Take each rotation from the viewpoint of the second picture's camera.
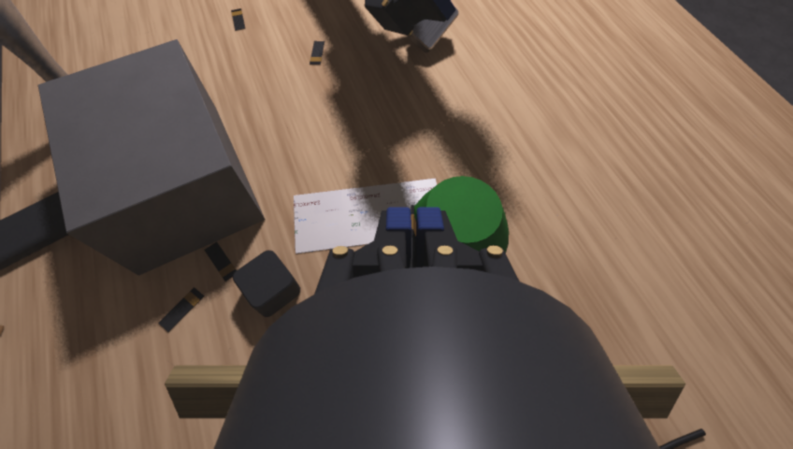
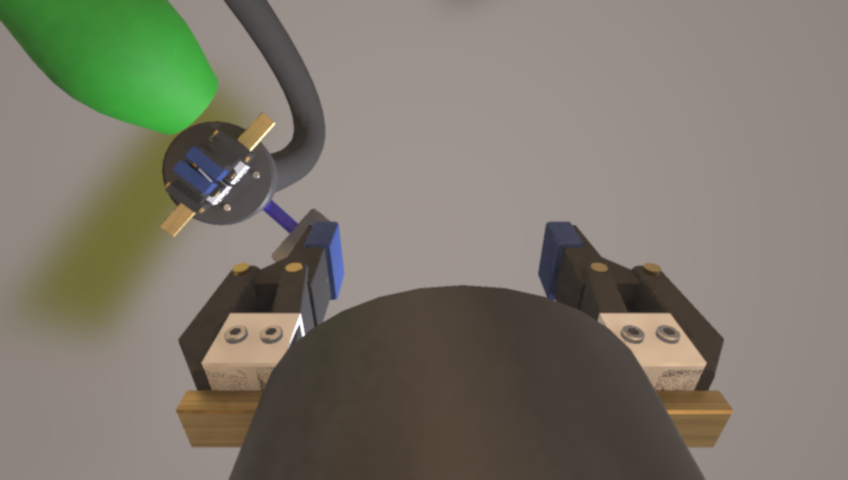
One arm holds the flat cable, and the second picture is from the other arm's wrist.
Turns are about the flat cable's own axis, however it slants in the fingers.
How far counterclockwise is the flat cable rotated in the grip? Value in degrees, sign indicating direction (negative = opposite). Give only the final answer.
-10
